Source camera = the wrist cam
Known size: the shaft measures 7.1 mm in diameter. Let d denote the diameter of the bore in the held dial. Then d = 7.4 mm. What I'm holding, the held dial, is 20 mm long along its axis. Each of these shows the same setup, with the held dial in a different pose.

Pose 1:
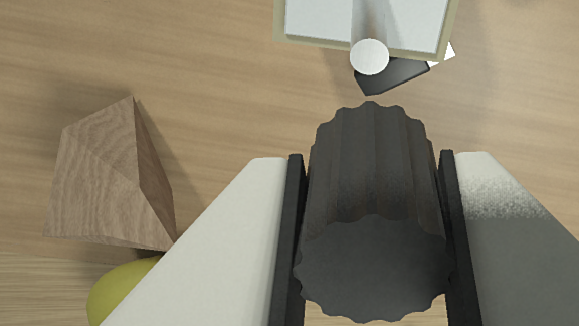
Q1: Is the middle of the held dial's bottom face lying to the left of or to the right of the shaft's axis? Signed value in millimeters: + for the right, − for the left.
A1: 0.0

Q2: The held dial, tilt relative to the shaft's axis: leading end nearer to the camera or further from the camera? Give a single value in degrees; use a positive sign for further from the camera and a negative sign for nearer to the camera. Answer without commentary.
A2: 0.0

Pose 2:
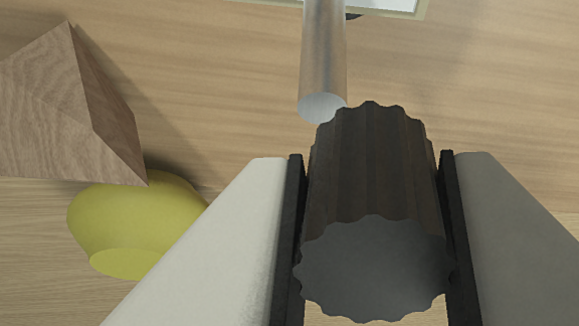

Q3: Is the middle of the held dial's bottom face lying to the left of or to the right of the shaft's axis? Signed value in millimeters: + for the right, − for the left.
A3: +6.6

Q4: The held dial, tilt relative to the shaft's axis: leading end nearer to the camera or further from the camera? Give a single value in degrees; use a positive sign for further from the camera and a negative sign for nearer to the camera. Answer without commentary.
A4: +17.5

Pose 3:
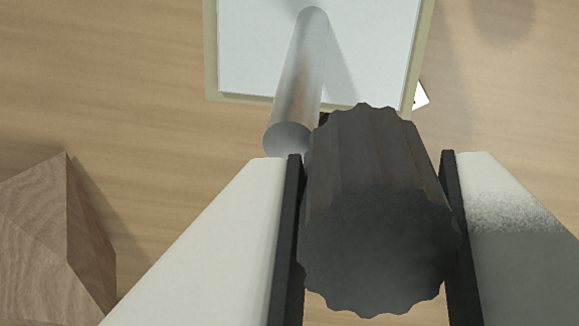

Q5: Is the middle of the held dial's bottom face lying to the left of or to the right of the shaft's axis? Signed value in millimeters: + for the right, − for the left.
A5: +10.1

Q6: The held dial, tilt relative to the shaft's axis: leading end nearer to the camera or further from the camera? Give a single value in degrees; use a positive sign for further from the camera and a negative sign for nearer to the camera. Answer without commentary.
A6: +6.6

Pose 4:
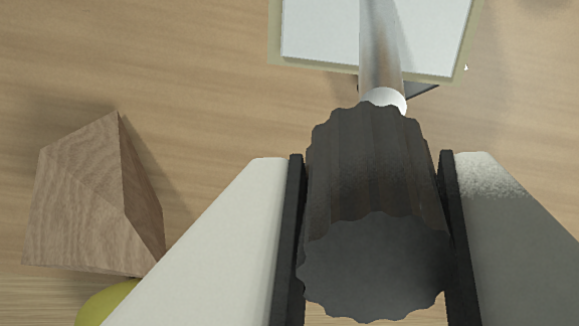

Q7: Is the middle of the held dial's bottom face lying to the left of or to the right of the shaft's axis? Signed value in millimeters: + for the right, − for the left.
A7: -2.3

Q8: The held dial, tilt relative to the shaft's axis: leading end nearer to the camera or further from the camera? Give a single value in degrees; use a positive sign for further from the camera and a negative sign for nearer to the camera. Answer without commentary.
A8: +2.0

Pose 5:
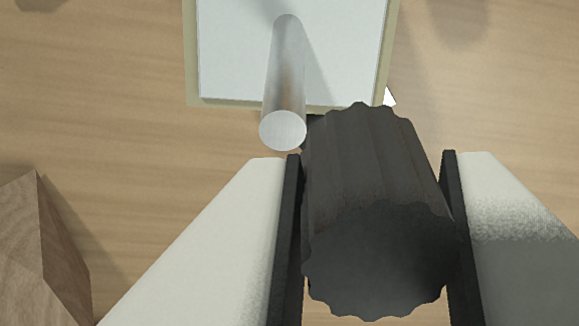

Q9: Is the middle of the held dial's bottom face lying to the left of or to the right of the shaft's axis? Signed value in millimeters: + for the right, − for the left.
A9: +10.7

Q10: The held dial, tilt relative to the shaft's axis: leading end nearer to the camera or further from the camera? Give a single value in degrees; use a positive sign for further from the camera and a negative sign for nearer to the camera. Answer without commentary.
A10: 0.0

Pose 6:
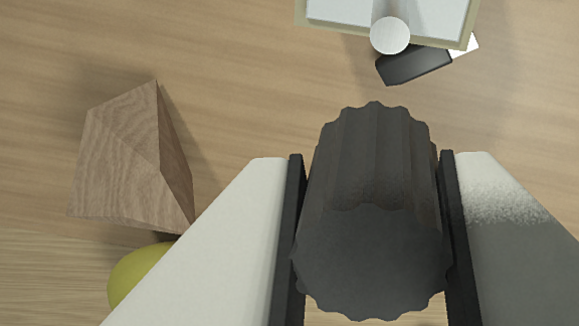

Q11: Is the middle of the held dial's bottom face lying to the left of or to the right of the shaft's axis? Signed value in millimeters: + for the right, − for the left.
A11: -1.5

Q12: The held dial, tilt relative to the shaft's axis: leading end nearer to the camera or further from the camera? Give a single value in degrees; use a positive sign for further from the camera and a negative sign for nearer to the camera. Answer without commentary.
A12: +3.7

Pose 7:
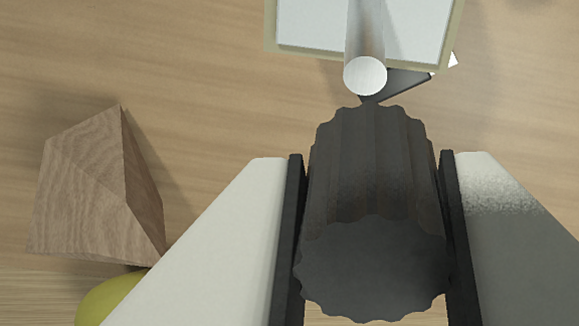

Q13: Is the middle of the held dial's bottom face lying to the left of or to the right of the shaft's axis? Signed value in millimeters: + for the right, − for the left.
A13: +0.8

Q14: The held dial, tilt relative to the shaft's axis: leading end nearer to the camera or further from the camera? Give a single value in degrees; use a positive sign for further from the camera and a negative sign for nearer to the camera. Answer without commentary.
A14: 0.0

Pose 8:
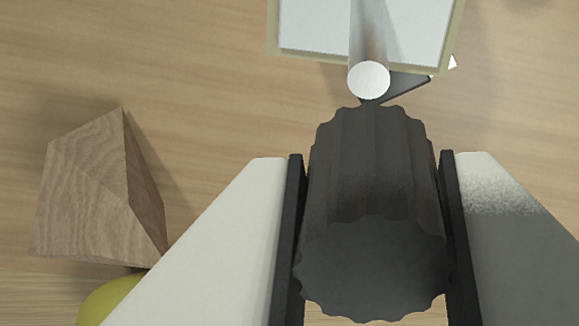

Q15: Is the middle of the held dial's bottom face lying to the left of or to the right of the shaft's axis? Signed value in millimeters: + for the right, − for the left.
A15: +0.1

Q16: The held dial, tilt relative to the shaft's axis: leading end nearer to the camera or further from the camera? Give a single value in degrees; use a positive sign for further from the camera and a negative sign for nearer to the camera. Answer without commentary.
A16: -0.1
